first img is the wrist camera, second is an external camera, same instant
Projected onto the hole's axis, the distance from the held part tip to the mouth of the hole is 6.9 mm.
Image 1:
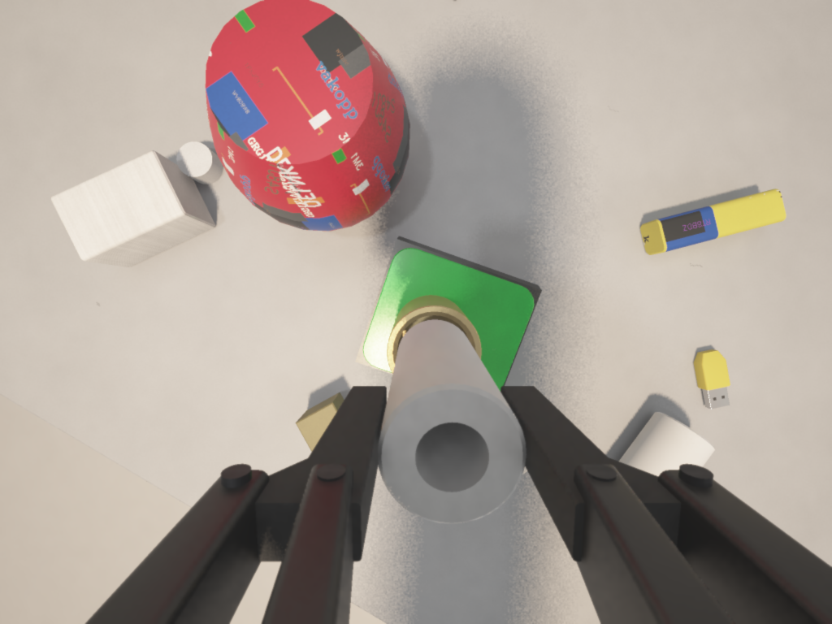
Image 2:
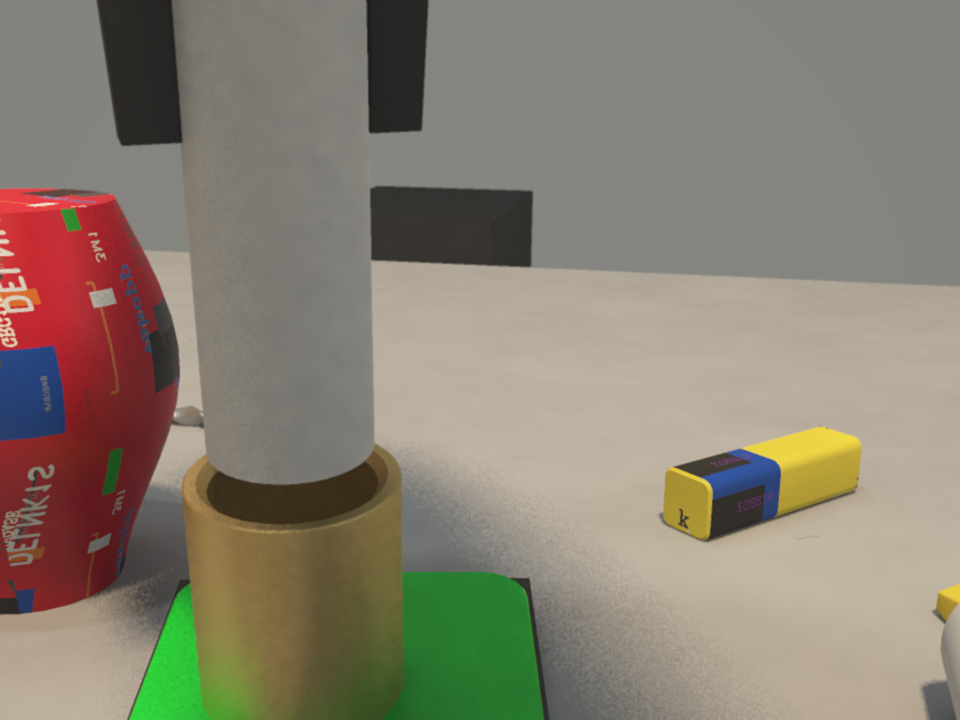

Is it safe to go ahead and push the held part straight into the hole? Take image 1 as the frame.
Yes. It's lined up and straight, so slide it straight in.
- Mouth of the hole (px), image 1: [434, 352]
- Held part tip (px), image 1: [434, 356]
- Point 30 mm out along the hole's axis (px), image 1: [437, 371]
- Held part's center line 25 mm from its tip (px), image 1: [437, 372]
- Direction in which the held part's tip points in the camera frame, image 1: [0.00, -0.13, 0.99]
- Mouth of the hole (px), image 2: [292, 475]
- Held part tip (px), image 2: [291, 444]
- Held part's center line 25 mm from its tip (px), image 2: [285, 325]
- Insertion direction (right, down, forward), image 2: [-0.01, 0.93, 0.38]
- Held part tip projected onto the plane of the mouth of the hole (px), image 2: [292, 475]
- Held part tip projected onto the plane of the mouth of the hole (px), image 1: [434, 352]
